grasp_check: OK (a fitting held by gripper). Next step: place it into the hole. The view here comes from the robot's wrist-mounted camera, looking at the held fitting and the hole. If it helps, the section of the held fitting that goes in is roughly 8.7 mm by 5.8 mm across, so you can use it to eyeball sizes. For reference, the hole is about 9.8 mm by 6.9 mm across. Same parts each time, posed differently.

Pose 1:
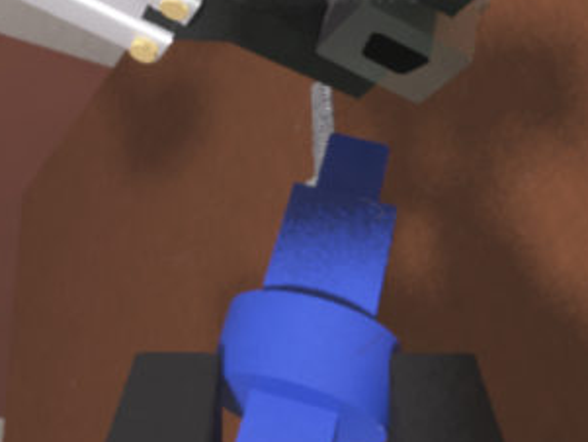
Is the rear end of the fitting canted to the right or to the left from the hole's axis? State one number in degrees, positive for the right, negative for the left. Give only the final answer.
-1
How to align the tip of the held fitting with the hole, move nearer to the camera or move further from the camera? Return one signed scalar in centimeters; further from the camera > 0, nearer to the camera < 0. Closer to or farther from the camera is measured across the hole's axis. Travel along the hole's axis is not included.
-0.4
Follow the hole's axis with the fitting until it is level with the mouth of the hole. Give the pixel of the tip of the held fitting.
(376, 66)

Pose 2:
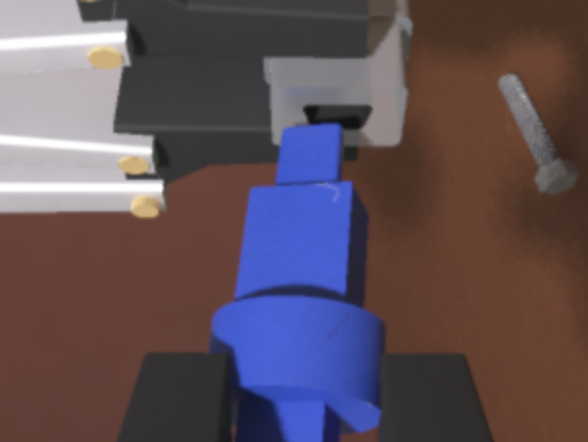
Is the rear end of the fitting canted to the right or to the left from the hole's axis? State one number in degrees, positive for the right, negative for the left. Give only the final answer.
-5
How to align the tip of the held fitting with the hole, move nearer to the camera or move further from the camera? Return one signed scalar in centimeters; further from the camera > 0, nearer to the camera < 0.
-0.1
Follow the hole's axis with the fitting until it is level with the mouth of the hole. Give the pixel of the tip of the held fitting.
(316, 119)

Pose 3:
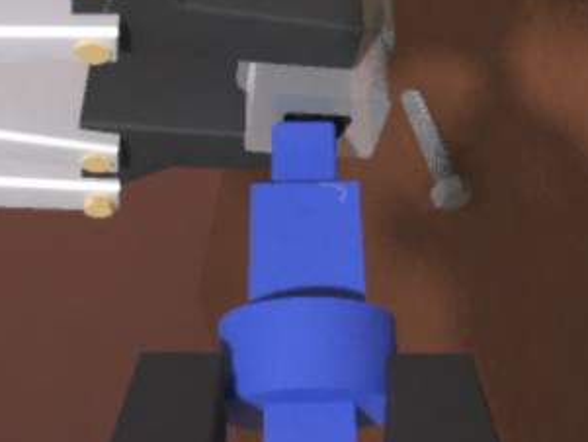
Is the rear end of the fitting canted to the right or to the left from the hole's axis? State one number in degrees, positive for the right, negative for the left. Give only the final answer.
0
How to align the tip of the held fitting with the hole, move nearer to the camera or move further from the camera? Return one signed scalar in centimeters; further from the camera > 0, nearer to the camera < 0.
0.1
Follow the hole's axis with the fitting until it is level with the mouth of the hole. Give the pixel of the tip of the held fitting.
(303, 124)

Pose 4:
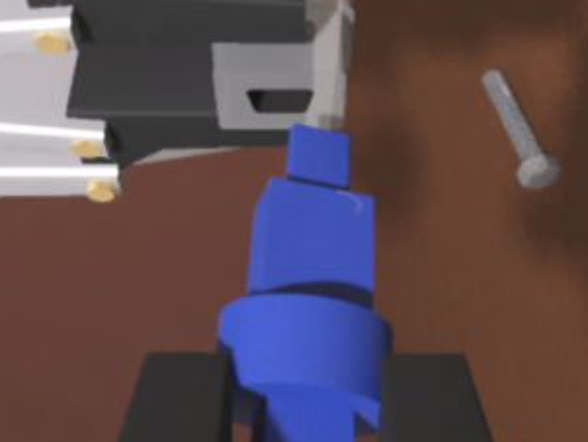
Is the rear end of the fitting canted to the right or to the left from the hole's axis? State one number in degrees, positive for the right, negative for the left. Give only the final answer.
-3
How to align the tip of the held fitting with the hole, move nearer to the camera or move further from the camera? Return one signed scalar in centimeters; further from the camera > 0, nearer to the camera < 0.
0.1
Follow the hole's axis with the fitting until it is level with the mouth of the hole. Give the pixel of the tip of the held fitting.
(315, 98)

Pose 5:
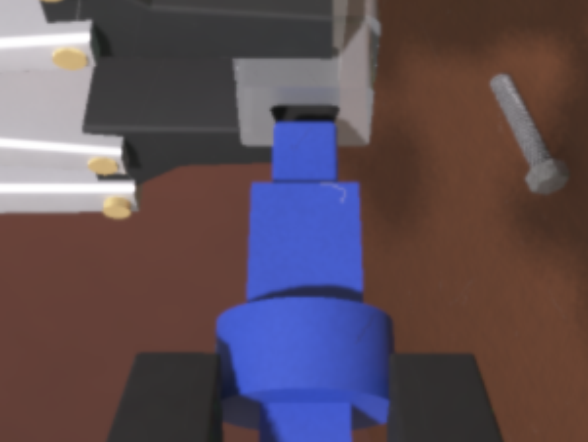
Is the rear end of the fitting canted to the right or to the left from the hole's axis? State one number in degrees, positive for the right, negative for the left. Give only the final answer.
0
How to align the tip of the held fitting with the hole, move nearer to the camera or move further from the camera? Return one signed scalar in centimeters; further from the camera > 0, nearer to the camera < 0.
0.0
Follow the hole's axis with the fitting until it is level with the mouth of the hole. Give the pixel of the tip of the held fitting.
(305, 117)

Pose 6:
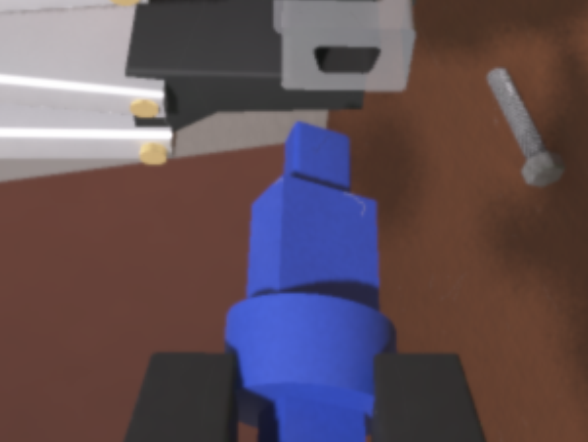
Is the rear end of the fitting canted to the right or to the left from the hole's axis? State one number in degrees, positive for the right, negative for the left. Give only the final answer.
-1
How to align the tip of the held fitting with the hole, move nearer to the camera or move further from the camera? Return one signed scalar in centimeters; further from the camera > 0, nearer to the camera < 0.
-0.4
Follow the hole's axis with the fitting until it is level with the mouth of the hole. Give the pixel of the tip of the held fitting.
(314, 74)

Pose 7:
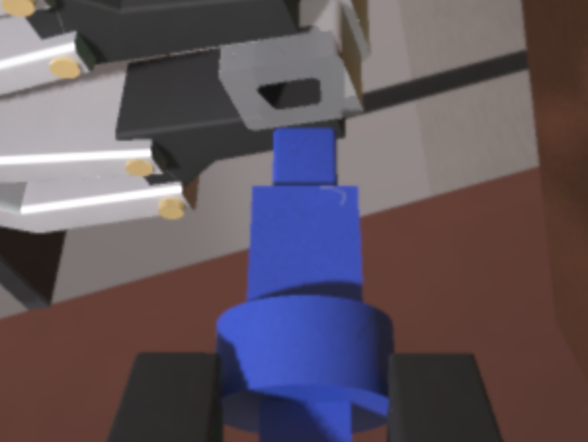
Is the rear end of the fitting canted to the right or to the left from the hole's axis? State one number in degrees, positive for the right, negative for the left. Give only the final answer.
1
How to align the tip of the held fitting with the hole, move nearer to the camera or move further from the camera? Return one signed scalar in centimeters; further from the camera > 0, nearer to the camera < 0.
0.4
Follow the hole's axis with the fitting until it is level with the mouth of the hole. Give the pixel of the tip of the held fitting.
(305, 80)

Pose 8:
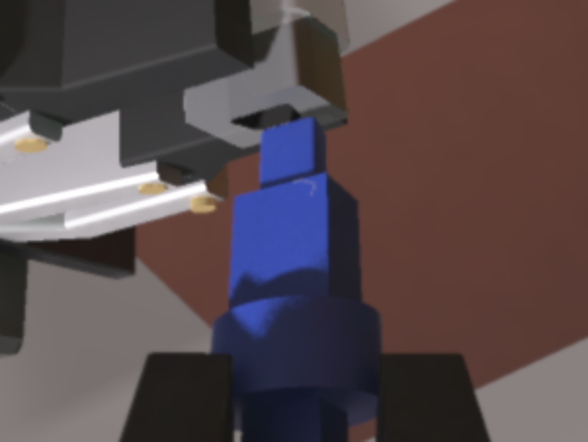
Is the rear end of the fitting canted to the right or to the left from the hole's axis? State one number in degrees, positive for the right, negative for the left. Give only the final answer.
-6
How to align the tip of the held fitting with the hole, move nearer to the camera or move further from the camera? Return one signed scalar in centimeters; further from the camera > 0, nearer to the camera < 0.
0.1
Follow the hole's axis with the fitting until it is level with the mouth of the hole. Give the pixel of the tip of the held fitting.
(295, 113)
